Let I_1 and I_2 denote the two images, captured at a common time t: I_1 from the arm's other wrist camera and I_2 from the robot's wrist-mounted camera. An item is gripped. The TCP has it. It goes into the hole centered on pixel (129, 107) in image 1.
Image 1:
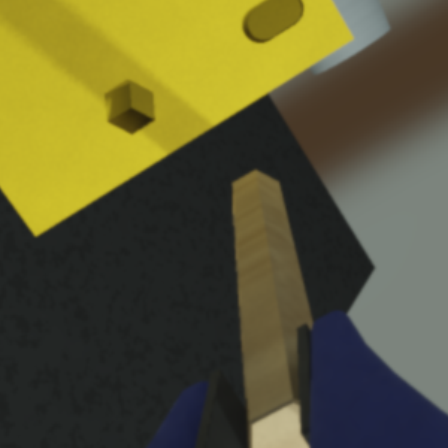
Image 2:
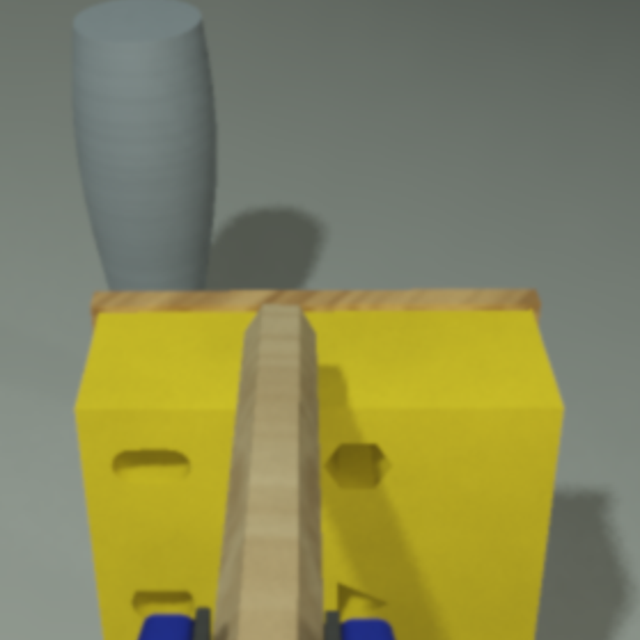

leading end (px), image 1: [255, 194]
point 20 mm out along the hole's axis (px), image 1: [108, 119]
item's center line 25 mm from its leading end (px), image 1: [262, 241]
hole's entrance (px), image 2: [358, 466]
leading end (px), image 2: [280, 331]
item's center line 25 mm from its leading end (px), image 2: [277, 413]
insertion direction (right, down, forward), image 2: [0.02, -0.46, 0.89]
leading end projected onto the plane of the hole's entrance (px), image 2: [280, 325]
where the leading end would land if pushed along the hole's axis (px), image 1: [256, 192]

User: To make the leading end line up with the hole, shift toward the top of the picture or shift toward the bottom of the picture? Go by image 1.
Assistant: up

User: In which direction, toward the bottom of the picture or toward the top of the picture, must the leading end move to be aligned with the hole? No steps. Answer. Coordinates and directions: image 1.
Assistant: up

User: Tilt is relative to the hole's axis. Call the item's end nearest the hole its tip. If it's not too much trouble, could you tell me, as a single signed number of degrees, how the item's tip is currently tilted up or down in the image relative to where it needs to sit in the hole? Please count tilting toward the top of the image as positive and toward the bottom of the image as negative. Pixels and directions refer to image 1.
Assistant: +7°

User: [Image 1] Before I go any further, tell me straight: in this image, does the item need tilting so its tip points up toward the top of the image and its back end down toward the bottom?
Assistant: No

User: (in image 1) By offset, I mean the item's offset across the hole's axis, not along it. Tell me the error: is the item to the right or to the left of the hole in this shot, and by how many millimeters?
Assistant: To the right, 27.2 millimeters

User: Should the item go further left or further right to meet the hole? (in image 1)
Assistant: left

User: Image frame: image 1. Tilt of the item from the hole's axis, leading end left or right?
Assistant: left

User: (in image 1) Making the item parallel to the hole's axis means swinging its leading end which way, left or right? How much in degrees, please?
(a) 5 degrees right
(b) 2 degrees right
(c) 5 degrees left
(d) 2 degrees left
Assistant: a

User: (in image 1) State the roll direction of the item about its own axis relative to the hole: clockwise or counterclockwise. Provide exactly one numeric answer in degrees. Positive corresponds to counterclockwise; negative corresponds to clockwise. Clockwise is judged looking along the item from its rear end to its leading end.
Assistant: -2
